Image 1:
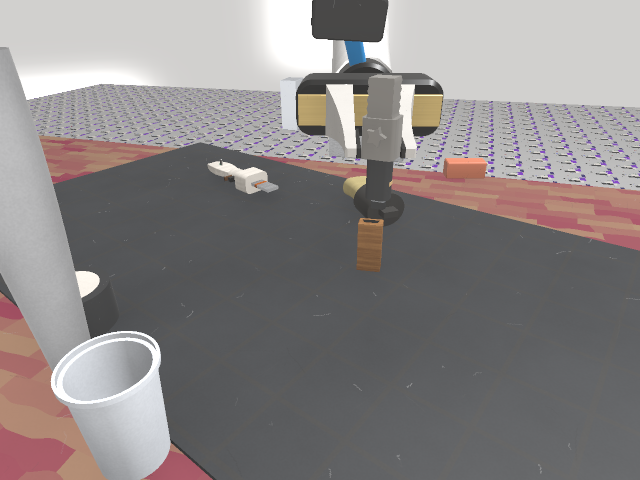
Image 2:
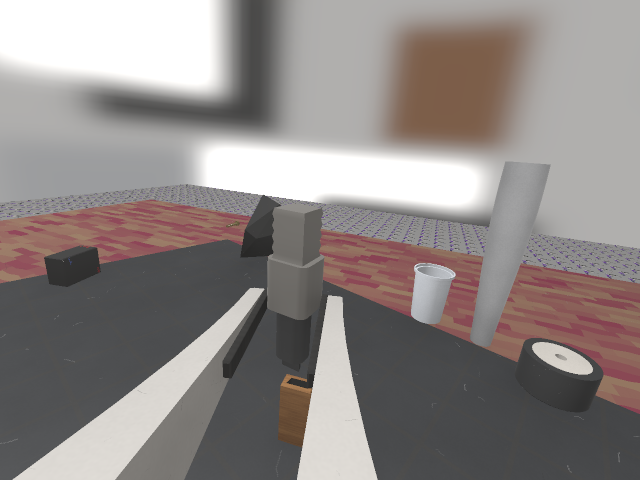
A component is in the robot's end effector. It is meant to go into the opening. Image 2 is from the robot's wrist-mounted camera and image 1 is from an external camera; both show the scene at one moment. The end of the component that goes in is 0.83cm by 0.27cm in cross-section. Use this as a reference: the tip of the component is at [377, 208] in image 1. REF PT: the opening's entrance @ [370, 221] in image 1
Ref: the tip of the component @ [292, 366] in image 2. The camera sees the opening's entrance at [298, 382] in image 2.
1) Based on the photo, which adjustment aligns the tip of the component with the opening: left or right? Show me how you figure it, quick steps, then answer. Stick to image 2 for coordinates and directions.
Bottom at [292, 366], opening at [298, 382]
Gap along the axis ≈ 7.8 mm
Pushed straight in, it lands at [291, 381]
Its miss has a component of 7.2 px left
Scale that way ≈ 2.39 px/mm
Offset = 7.2 / 2.39 = 3.0 mm
Answer: right

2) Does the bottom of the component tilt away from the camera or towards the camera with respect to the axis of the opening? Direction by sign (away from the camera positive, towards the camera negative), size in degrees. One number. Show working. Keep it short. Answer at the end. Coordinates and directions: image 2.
If it were straight, the component would be seen about 50° from end-on
It's seen about 49° from end-on
Its back end leans 50 - 49 = 1° towards the camera, so its bottom points away from the camera
Answer: 1

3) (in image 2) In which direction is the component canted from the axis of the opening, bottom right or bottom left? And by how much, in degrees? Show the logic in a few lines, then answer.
Bottom at [292, 366]
50 mm back along its center line: [296, 252]
If it were straight, that would be at [298, 251]
The difference has a component of 1.8 px left
At about 2.76 px/mm, that's 1.8 / 2.76 = 0.7 mm
Its back end leans asin(0.7 / 50) = 1° that way, so its bottom points right
Answer: 1° right

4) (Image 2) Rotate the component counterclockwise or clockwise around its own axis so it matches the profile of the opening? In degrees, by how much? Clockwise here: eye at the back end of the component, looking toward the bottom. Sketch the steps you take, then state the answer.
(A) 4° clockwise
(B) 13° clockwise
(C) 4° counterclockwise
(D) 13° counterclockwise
Across its bottom, its midline runs from [284, 362] to [300, 370]
Matched to the opening, that would run from [283, 363] to [301, 368]
So it's rolled about 13° clockwise
Answer: D

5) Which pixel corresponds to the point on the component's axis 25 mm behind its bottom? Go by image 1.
[380, 162]

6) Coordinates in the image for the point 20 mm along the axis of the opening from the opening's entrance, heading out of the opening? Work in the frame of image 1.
[372, 186]

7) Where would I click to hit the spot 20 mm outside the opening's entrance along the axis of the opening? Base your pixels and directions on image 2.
[301, 341]

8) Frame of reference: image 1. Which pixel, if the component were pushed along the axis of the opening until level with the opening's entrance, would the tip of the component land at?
[376, 221]
